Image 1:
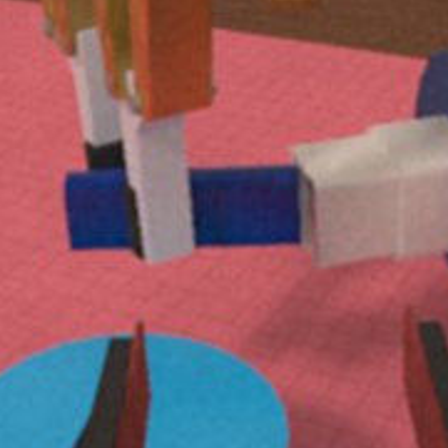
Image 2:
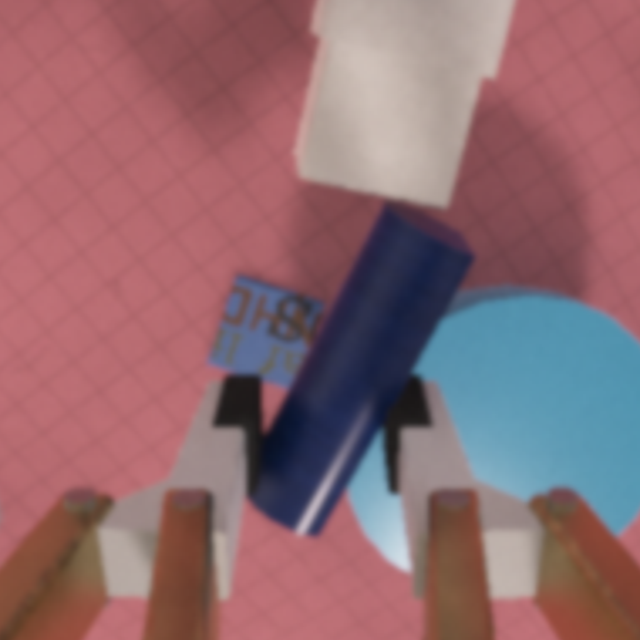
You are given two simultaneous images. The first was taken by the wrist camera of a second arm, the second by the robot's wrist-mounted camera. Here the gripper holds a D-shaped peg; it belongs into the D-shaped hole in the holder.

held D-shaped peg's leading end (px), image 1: (299, 204)
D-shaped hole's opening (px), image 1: (302, 207)
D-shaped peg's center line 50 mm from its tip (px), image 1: (95, 210)
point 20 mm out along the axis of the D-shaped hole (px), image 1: (226, 219)
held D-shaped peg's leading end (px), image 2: (438, 229)
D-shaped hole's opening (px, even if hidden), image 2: (366, 178)
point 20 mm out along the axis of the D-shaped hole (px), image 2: (340, 288)
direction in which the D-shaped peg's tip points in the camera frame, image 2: [0.44, -0.85, -0.29]
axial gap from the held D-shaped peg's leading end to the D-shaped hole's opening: 4.1 mm
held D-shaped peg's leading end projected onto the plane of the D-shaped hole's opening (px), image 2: (444, 205)
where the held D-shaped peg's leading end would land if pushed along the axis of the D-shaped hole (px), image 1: (315, 201)
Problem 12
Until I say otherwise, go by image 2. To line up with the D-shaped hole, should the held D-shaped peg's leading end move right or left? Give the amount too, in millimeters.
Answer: left, 13.6 mm
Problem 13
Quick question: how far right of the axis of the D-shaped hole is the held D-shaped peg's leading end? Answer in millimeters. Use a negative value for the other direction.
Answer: +13.6
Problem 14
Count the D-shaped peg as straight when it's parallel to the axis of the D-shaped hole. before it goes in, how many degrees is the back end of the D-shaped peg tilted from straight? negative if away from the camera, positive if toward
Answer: +3°
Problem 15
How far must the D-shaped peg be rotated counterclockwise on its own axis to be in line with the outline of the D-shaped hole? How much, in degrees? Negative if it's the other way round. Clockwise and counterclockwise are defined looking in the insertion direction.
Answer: -4
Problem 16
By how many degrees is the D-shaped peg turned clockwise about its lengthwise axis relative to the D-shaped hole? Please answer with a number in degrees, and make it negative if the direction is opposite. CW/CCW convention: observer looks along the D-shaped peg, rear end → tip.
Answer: -4
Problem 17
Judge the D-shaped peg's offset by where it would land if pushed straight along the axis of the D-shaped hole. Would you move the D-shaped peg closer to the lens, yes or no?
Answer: No
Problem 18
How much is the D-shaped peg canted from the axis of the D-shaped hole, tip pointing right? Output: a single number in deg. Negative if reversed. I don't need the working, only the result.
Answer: +13
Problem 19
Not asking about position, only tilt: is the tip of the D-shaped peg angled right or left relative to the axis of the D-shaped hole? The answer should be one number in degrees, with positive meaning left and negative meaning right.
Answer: -13
